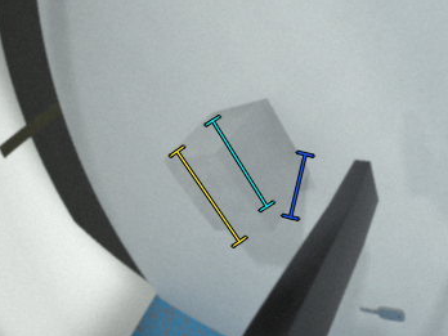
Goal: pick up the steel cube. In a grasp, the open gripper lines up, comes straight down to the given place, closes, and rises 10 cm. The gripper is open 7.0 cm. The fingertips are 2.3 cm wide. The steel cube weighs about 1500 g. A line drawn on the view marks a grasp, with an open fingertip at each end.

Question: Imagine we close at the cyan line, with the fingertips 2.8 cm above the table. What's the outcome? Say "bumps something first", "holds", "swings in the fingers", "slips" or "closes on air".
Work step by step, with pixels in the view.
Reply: Open fingertips: (212, 120) and (266, 206)
Way in: clear.
The fingers overlap it by 3.0 cm from their tips.
Width at the pads: 5.8 cm
Once gripped, the pads press on it head-on.
Weight: about 1500 g
Center of mass: (237, 167), 0.1 cm horizontally from the middle of where it's gripped
The pads can hold that.
Answer: holds
